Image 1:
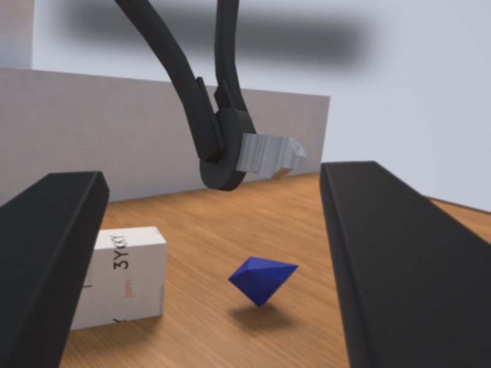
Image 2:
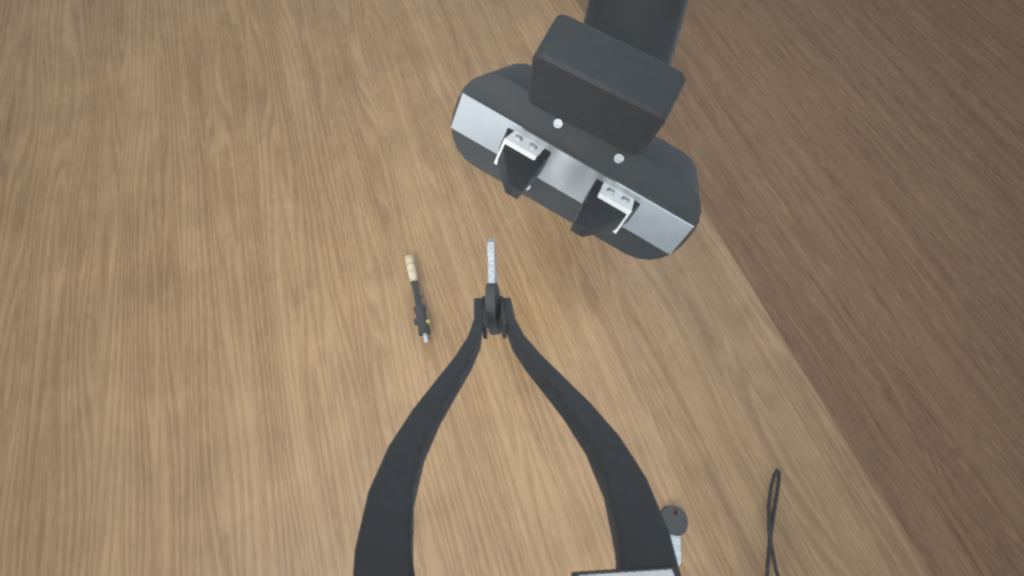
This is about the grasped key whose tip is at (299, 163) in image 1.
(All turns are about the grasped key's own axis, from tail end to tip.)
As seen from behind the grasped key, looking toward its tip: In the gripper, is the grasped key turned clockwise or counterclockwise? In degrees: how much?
Counterclockwise, 11°
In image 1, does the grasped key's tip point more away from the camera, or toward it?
Toward
